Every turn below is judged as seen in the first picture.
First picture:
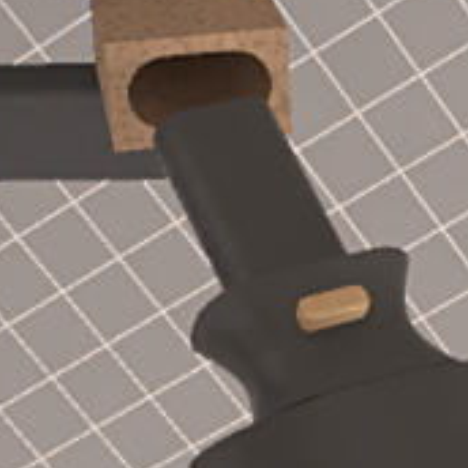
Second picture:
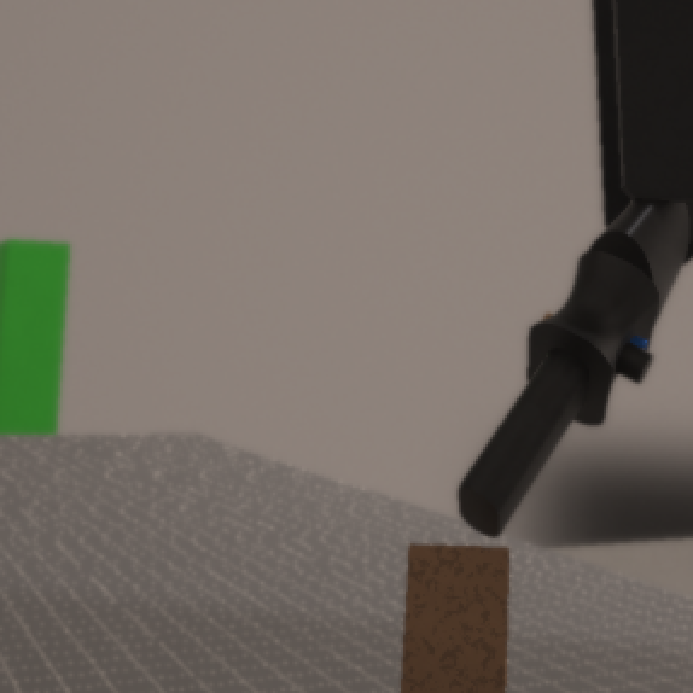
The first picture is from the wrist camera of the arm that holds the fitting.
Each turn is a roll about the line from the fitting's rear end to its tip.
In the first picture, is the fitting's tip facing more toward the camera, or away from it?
Away

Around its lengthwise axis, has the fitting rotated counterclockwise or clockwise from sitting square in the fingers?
Clockwise

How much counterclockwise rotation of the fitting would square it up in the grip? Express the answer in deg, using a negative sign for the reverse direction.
15
